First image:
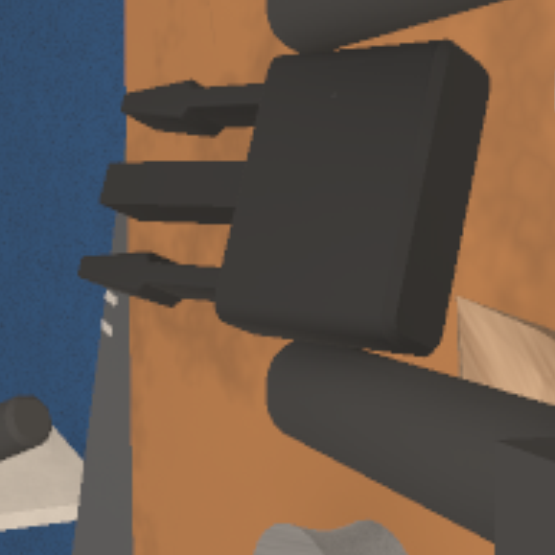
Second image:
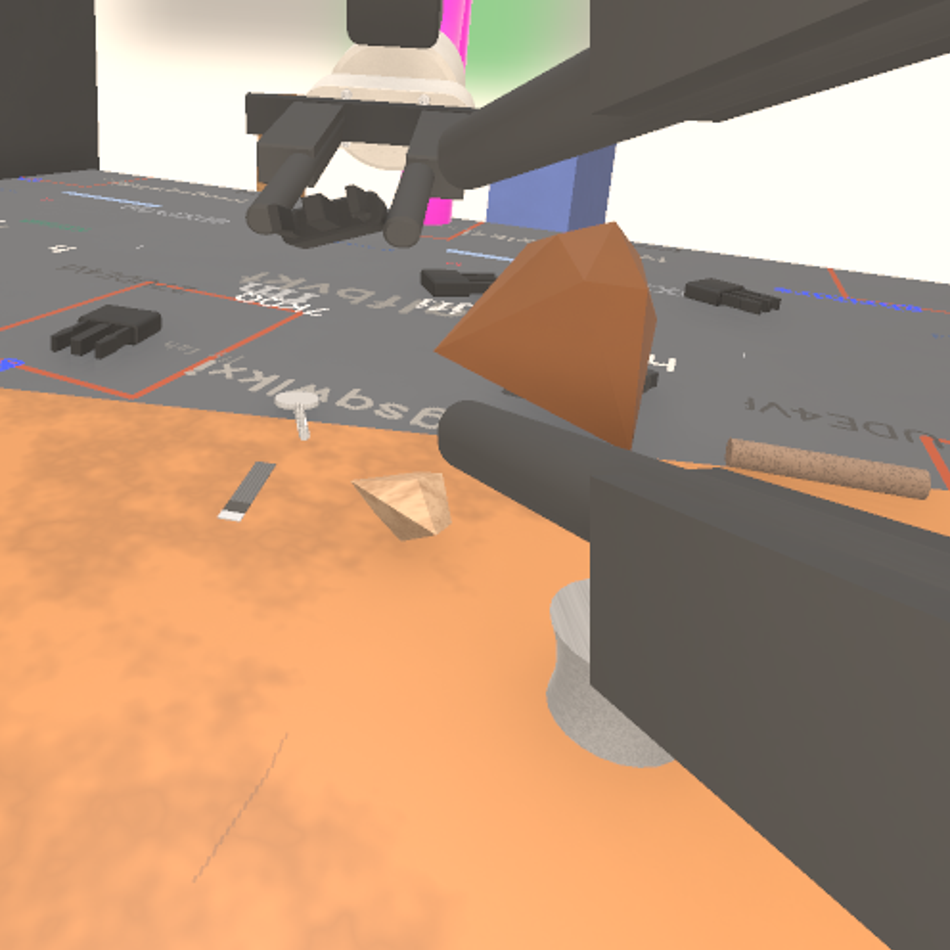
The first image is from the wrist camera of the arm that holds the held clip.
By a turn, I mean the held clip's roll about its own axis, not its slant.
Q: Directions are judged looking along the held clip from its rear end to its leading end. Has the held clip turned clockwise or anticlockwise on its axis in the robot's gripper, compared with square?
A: clockwise
